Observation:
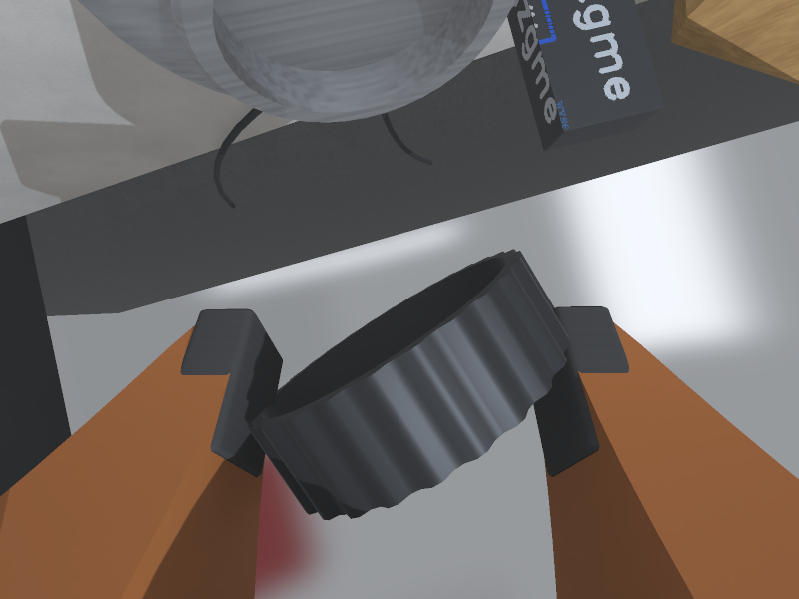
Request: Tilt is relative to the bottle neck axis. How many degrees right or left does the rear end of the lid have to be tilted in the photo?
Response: 18° left.
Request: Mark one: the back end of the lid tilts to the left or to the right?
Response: right
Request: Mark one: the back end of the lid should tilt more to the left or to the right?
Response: left
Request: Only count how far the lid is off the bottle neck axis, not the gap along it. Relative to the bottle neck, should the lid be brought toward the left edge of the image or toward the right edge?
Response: It should be brought toward the right edge.
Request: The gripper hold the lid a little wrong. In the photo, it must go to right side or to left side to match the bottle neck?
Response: Right side
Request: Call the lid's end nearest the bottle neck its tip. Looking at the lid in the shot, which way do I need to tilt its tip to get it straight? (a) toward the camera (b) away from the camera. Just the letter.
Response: b
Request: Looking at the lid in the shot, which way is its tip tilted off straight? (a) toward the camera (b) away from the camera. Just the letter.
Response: a
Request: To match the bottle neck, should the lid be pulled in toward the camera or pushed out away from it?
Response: Pulled in
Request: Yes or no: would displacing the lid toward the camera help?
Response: Yes
